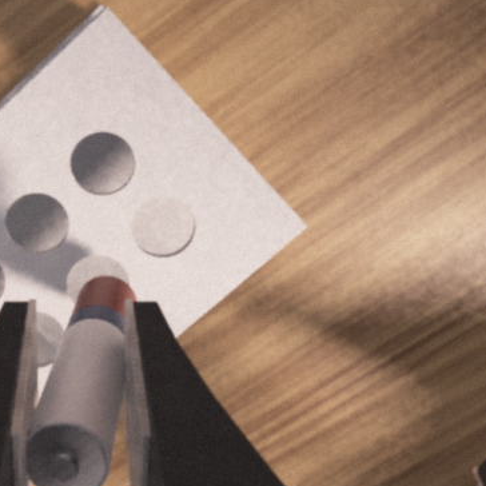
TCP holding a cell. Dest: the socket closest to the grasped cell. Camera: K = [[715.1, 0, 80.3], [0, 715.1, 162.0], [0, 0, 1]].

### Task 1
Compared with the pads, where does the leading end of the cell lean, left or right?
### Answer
right

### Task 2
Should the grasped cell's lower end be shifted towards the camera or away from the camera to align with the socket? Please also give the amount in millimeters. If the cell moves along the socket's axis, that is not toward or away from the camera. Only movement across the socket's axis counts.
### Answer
towards, 1 mm

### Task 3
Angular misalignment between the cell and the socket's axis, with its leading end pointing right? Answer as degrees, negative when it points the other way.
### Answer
+9

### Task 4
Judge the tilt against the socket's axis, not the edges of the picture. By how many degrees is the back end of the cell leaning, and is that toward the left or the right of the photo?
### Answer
9°, toward the left.
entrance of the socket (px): [98, 284]
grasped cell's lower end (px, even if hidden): [107, 302]
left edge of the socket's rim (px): [66, 287]
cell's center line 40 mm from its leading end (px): [70, 441]
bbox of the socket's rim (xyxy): [66, 255, 129, 313]
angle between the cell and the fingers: 10°
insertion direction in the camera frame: [0.00, -0.22, 0.97]
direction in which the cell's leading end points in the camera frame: [0.15, -0.23, 0.96]
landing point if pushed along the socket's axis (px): [106, 287]
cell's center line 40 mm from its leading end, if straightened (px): [119, 440]
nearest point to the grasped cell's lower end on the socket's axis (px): [98, 300]
